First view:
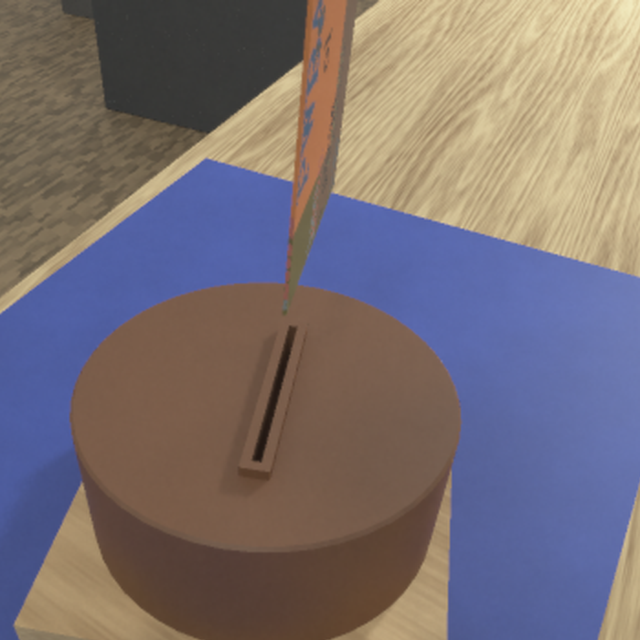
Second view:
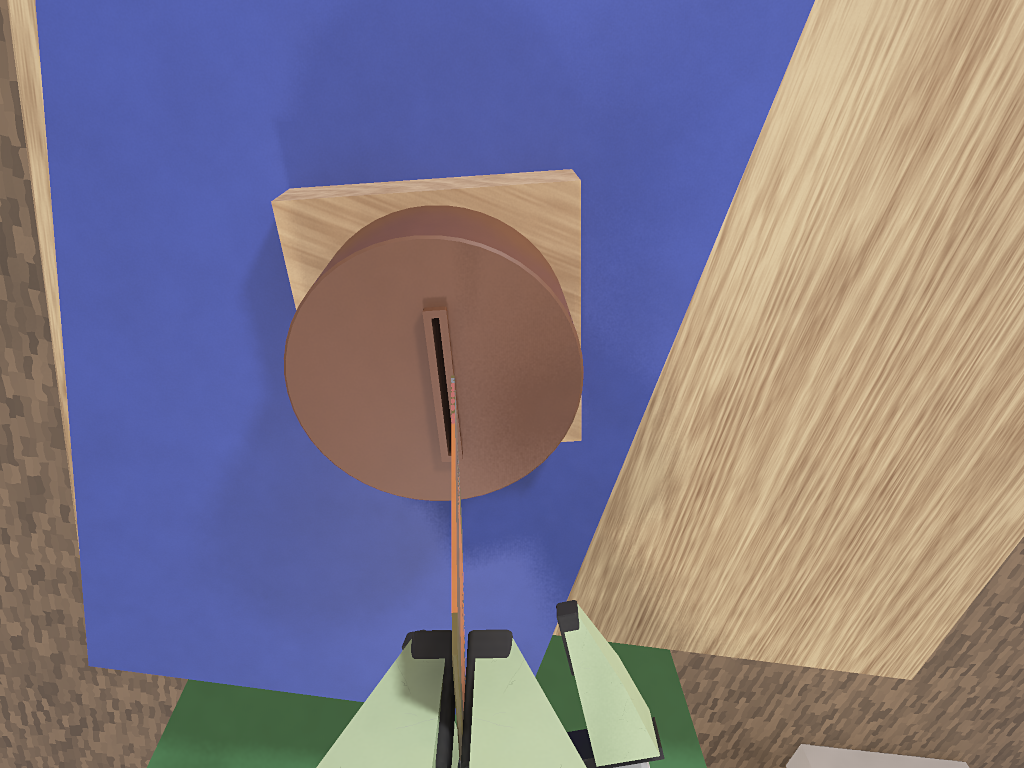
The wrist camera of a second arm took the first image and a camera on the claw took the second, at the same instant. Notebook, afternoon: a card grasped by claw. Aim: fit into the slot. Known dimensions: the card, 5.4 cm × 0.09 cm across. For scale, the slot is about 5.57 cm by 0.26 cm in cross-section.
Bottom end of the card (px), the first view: (310, 243)
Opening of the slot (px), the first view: (276, 387)
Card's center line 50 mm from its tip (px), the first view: (336, 10)
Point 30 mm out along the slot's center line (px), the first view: (279, 296)
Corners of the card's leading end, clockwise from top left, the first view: (329, 187), (333, 187), (287, 312), (283, 311)
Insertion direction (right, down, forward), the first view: [-0.01, 0.70, 0.72]
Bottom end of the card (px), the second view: (457, 455)
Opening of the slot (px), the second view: (443, 391)
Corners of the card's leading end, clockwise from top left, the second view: (451, 379), (454, 379), (461, 521), (459, 521)
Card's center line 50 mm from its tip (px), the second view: (459, 591)
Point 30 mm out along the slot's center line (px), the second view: (438, 436)
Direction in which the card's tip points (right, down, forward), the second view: [-0.07, -0.50, 0.86]
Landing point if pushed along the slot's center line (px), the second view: (461, 384)
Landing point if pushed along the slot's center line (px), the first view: (301, 386)

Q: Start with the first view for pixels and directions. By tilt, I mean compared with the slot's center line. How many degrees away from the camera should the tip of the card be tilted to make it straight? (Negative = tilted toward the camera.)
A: -3°

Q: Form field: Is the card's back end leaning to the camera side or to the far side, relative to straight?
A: The back end leans 3° to the camera side.

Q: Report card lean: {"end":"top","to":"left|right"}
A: {"end":"top","to":"right"}

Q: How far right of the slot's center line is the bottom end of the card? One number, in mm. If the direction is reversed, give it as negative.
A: 7

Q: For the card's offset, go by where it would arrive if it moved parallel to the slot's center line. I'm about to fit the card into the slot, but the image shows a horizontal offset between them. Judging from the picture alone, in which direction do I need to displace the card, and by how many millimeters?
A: Left, 7 mm.

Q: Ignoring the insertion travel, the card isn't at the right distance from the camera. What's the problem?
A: It's too far from the camera.

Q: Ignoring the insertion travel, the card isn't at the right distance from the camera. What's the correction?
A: Bring it closer to the camera.

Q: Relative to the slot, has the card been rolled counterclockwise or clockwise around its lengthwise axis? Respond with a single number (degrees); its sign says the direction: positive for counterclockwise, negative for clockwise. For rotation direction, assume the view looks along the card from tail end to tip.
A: -3
